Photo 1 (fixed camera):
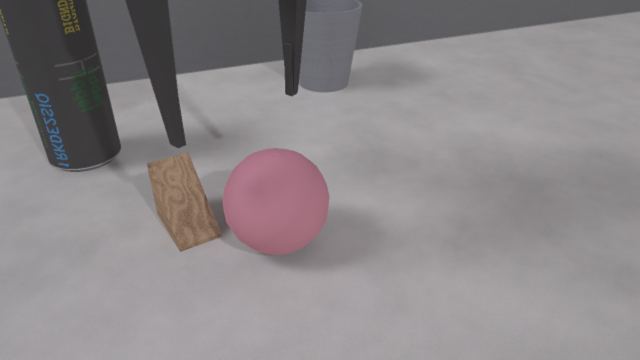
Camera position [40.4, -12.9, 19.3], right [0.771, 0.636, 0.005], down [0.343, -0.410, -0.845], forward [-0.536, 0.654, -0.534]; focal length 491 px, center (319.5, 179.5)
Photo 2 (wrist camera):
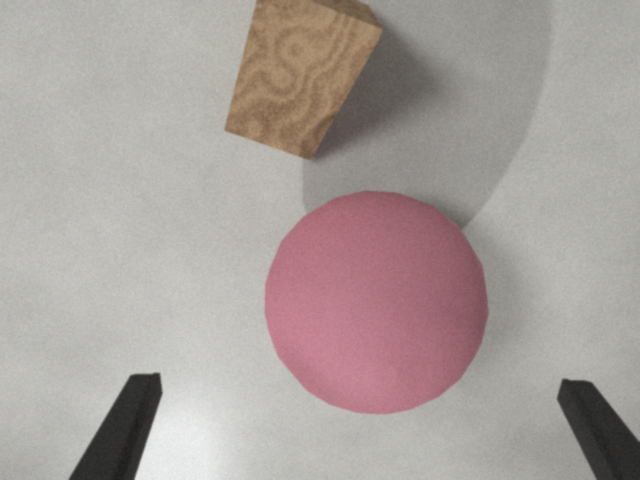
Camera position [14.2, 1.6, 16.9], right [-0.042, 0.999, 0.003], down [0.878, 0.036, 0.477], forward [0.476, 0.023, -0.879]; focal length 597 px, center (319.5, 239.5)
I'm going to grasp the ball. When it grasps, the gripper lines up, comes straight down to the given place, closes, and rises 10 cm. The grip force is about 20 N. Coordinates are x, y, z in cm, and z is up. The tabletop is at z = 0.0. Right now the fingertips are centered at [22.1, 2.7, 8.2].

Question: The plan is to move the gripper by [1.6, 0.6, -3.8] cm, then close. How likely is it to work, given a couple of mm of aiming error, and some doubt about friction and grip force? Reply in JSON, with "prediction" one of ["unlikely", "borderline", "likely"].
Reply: {"prediction": "borderline"}

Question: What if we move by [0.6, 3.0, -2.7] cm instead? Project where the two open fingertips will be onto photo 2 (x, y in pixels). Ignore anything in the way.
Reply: [317, 327] and [637, 333]

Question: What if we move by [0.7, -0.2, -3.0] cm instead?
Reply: [183, 315] and [498, 321]

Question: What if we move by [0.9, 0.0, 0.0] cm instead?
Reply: [165, 415] and [548, 421]

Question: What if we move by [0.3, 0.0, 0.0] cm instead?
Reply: [163, 392] and [555, 398]
